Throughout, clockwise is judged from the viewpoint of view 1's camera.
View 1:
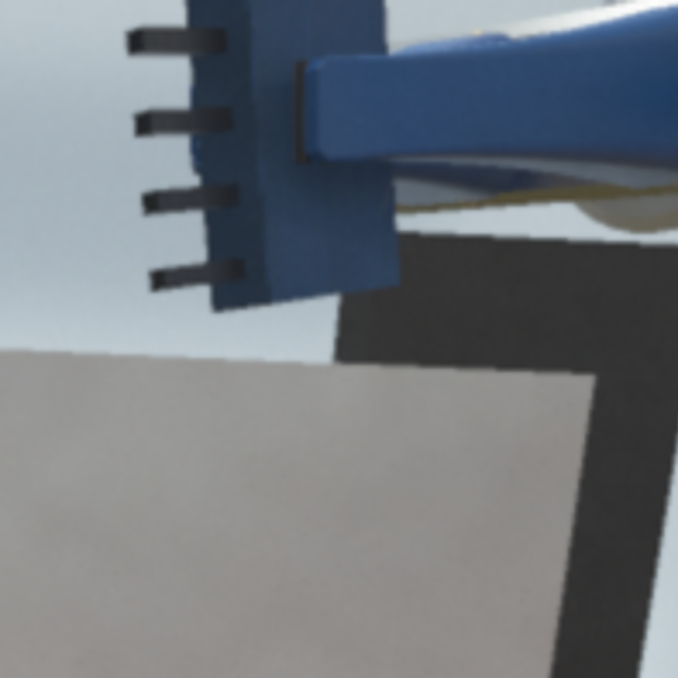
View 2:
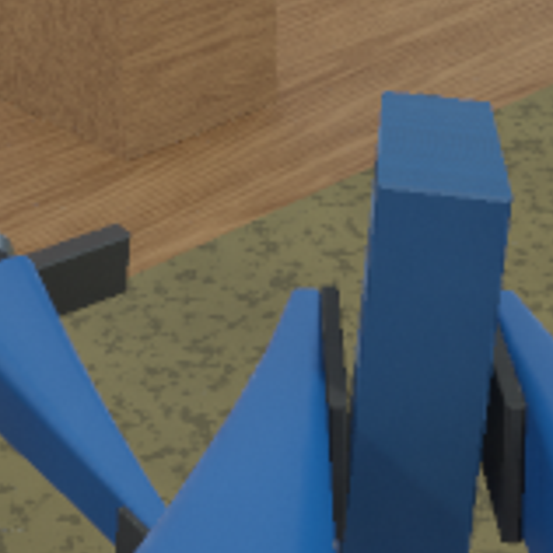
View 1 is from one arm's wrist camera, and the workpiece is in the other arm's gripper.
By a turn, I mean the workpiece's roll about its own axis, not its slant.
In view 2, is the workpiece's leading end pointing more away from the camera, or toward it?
Away
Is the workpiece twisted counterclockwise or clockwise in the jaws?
Counterclockwise
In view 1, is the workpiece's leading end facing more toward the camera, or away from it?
Toward
